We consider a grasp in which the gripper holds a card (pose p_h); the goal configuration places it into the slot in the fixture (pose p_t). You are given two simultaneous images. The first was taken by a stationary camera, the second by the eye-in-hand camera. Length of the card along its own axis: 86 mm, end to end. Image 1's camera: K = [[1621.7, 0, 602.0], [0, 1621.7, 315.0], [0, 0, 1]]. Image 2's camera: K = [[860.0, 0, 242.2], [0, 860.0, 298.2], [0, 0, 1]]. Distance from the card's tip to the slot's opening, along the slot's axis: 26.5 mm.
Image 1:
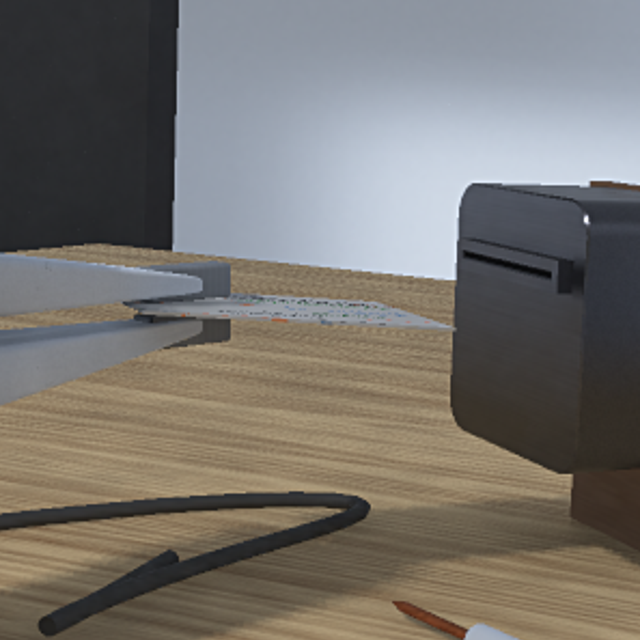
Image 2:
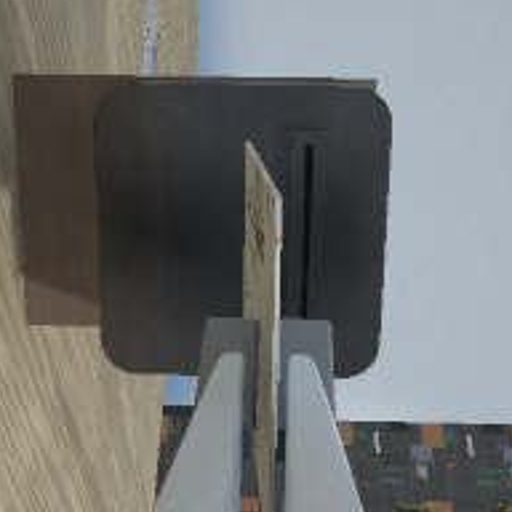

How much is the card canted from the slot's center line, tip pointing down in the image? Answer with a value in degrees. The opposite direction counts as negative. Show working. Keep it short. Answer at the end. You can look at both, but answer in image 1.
Tip at (414, 315)
50 mm back along its center line: (247, 306)
If it were straight, that would be at (246, 319)
The difference has a component of 13.0 px up in the image
At about 3.68 px/mm, that's 13.0 / 3.68 = 3.5 mm
Its back end leans asin(3.5 / 50) = 4° that way, so its tip points down in the image
=> 4
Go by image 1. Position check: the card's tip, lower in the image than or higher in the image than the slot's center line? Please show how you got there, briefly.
Tip at (414, 315), slot at (504, 264)
Gap along the axis ≈ 26.5 mm
Pushed straight in, it lands at (496, 314)
Its miss has a component of 49.6 px down in the image
Scale that way ≈ 3.39 px/mm
Offset = 49.6 / 3.39 = 14.6 mm
=> lower
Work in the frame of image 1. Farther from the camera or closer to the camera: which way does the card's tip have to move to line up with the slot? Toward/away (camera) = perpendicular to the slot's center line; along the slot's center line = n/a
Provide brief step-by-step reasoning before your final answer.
Image 1: tip at (414, 315), slot at (504, 264)
Image 2: tip at (246, 257), slot at (306, 250)
Let g be the gap along the axis, d the offset away from image 1's camera, and s the offset downward in image 1
s ≈ 14.6 mm
In image 1 it looks 25.9 mm out along the axis: 0.88 g + 0.47 d - 0.01 s = 25.9
In image 2 it looks -1.0 mm out along the axis: 0.21 g - 0.97 d - 0.09 s = -1.0
Solving: g = 26.7 mm, d = 5.5 mm
=> closer
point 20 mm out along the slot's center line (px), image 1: (443, 264)
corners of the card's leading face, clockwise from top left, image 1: (379, 302), (453, 327), (453, 330), (378, 305)
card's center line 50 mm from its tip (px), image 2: (259, 318)
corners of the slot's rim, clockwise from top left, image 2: (306, 148), (312, 148), (306, 345), (300, 345)
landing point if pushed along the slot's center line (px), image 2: (249, 235)
